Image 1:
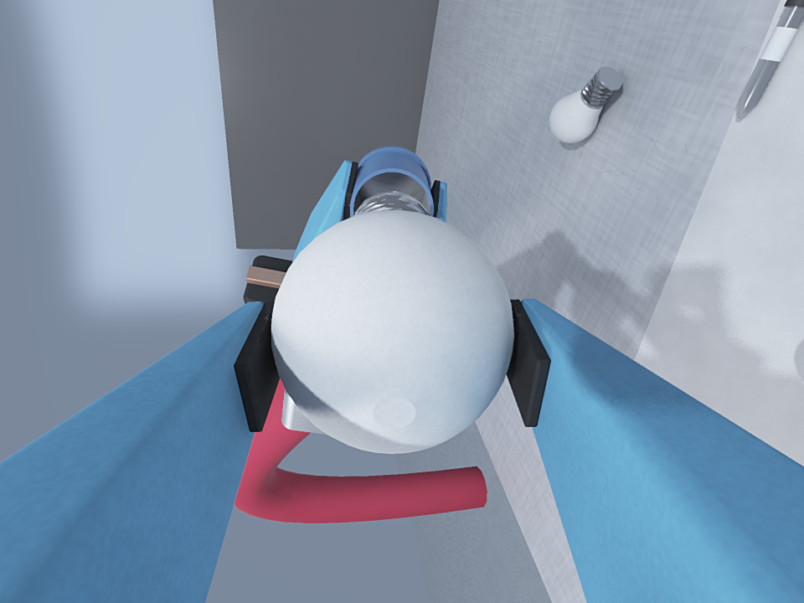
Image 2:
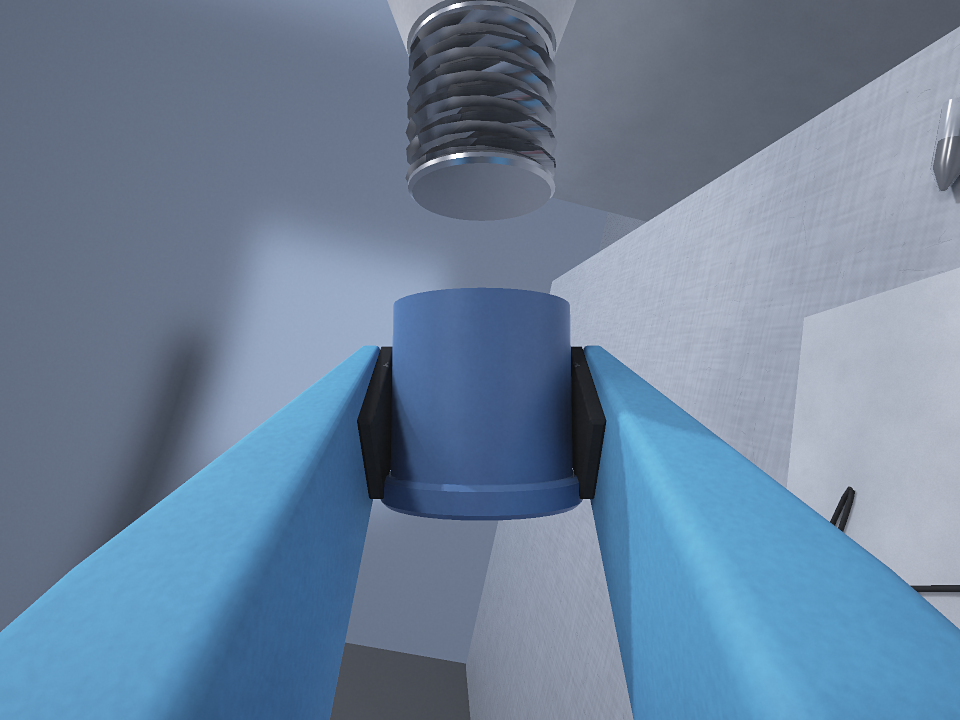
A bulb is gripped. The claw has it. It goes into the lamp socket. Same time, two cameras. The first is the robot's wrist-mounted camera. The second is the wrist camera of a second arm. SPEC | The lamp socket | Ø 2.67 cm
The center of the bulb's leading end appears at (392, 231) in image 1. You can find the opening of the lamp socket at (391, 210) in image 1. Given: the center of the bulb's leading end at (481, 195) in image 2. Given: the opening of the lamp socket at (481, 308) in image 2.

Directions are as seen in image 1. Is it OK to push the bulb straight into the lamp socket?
Yes. It's lined up and straight, so guide it straight in.

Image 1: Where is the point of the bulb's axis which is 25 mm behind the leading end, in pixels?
(392, 265)

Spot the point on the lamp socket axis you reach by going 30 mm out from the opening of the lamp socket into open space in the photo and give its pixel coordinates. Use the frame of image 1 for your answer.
(392, 244)

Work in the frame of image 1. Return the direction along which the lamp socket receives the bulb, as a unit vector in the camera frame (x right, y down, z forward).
[-0.03, -0.50, 0.86]

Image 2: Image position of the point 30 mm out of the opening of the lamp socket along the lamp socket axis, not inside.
(481, 136)

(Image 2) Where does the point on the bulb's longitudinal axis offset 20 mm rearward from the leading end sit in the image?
(481, 84)

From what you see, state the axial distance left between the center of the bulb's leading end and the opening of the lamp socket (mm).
19

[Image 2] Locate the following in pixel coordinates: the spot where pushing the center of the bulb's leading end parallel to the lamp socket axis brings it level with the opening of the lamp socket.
(481, 308)

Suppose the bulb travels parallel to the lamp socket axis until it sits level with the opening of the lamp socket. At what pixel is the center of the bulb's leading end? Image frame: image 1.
(391, 210)

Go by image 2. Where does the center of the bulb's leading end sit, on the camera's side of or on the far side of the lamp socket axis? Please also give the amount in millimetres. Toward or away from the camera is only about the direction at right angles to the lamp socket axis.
0 mm
